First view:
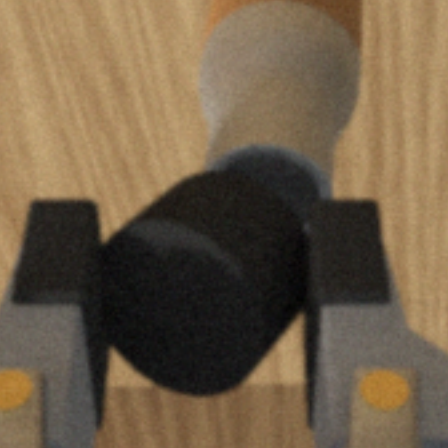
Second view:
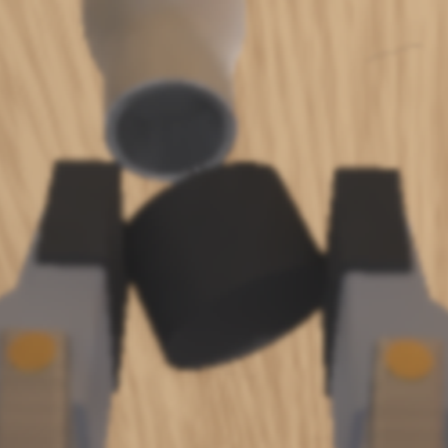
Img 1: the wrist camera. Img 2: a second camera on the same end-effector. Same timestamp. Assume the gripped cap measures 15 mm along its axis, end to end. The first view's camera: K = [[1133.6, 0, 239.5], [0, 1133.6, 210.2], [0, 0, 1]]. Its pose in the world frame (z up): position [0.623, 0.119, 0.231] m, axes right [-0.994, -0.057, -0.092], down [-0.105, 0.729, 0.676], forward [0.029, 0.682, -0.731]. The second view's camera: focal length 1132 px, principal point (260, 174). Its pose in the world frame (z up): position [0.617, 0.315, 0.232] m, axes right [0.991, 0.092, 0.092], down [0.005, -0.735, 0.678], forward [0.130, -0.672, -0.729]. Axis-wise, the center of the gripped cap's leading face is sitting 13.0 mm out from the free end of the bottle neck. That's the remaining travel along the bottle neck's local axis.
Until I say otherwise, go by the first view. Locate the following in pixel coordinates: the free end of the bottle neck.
(266, 197)
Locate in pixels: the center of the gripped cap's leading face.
(233, 253)
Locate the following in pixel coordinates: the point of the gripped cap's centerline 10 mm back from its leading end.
(195, 290)
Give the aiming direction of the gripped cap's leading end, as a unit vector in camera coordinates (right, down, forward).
[0.43, -0.40, 0.81]
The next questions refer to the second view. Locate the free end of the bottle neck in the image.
(170, 134)
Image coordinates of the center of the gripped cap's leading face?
(200, 215)
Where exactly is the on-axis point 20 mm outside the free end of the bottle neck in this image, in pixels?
(176, 246)
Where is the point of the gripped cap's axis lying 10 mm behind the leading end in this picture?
(233, 284)
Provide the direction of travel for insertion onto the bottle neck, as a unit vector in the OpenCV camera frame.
[-0.09, -0.68, 0.73]
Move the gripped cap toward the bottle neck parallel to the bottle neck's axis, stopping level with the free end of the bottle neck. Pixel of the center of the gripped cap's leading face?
(194, 145)
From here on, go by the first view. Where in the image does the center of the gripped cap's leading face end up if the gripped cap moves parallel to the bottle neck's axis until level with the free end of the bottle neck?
(242, 183)
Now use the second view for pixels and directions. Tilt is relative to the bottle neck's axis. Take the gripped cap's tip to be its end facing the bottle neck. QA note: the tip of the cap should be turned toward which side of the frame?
Right
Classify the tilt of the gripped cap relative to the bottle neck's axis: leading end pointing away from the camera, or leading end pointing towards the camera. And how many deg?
17° towards
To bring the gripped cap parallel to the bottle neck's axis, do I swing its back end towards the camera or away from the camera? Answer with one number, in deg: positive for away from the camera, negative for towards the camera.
-17
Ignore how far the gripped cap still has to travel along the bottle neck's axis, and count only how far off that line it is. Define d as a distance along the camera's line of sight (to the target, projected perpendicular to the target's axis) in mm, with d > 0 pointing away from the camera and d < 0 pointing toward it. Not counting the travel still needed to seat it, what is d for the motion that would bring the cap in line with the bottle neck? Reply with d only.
-2
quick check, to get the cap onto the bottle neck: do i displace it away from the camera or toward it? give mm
toward the camera, 2 mm
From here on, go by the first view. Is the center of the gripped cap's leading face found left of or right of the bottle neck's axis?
Left
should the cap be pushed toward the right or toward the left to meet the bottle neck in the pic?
toward the right
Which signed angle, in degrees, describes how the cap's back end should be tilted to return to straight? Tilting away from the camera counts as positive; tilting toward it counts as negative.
+14°
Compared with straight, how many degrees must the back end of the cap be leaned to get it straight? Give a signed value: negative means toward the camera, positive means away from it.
+14°
